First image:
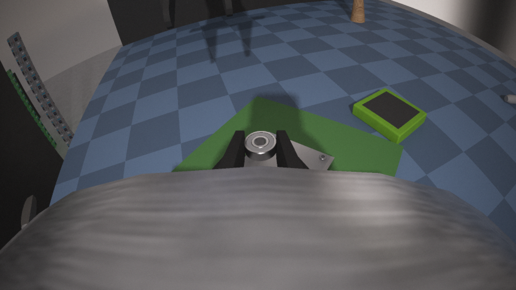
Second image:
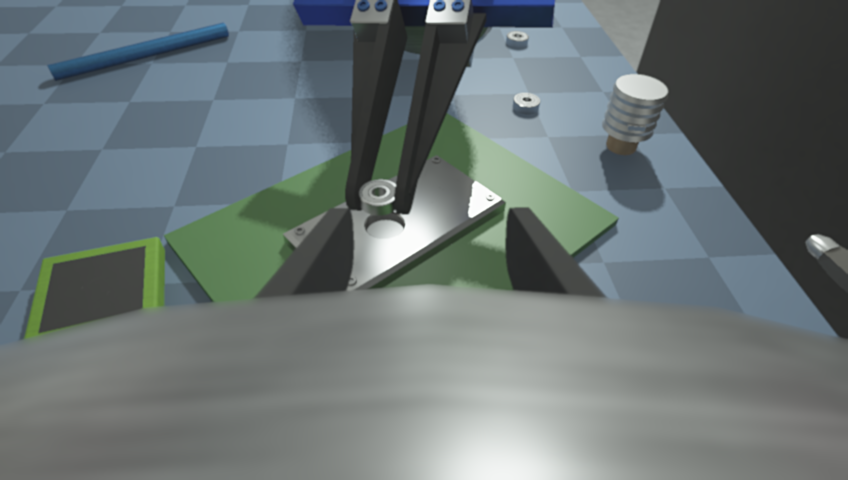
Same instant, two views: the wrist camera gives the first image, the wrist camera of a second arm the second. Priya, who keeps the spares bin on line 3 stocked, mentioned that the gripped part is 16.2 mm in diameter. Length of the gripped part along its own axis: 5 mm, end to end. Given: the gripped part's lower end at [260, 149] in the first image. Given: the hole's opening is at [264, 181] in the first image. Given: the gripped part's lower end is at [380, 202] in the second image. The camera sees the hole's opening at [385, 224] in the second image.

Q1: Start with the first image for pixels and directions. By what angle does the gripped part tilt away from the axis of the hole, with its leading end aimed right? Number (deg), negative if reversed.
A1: -2
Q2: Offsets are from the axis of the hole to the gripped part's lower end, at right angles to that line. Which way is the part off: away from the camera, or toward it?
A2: away
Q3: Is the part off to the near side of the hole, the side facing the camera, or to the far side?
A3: far
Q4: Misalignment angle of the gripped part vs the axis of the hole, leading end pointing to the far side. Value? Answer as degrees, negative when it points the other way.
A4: 0
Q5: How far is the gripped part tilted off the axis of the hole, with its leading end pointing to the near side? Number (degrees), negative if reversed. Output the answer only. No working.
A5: 0
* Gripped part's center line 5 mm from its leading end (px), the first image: [260, 141]
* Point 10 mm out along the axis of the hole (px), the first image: [263, 169]
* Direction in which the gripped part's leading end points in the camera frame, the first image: [0.07, 0.72, 0.69]
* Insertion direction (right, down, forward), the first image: [0.12, 0.71, 0.69]
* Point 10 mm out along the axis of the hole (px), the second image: [384, 207]
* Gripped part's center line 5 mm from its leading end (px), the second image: [379, 192]
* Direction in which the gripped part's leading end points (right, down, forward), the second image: [0.02, 0.71, 0.70]
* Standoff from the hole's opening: 18.3 mm
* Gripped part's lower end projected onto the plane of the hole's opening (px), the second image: [381, 234]
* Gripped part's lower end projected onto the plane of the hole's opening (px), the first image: [264, 172]
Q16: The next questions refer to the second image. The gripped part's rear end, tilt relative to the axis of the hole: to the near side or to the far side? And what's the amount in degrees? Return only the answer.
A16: 0 degrees
